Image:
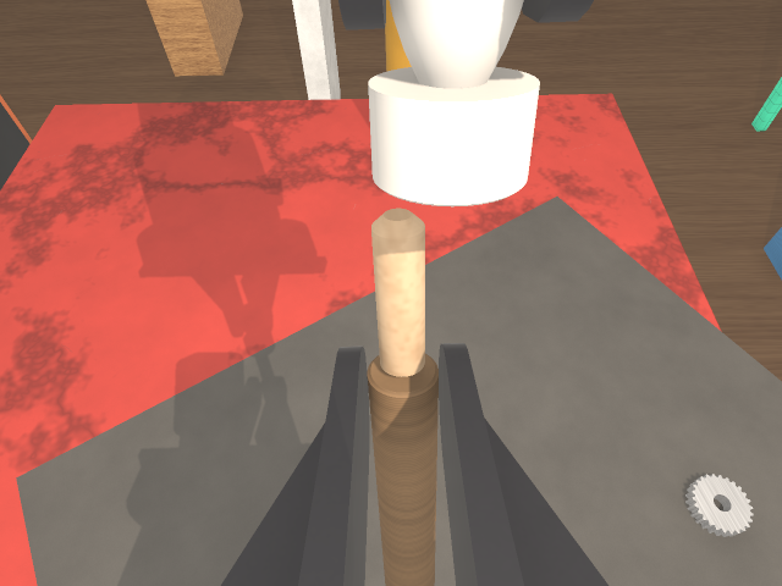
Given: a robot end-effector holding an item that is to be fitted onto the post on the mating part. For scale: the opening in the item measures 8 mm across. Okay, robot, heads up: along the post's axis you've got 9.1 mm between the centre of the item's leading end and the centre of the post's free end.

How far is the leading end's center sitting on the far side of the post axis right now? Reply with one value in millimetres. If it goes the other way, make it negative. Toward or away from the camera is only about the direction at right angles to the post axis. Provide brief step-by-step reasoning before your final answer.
Leading end at (448, 175), post at (397, 214)
Gap along the axis ≈ 9.1 mm
Pushed straight on, it lands at (446, 248)
Its miss has a component of 34.2 px to the near side
Scale that way ≈ 3.68 px/mm
Offset = 34.2 / 3.68 = 9.3 mm
=> -9.3
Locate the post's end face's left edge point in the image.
(383, 214)
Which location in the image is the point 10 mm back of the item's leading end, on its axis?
(452, 79)
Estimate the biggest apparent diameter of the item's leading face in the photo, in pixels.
155 px
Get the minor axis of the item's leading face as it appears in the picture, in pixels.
57 px
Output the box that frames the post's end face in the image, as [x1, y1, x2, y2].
[383, 208, 411, 220]
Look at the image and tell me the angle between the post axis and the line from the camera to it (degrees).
64 deg
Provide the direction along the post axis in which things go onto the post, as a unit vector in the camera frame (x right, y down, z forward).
[0.04, 0.83, 0.56]
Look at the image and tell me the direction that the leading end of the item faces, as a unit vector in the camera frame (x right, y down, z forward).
[0.02, 0.83, 0.55]
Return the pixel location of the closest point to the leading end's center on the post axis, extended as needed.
(395, 148)
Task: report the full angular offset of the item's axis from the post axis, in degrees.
1 deg
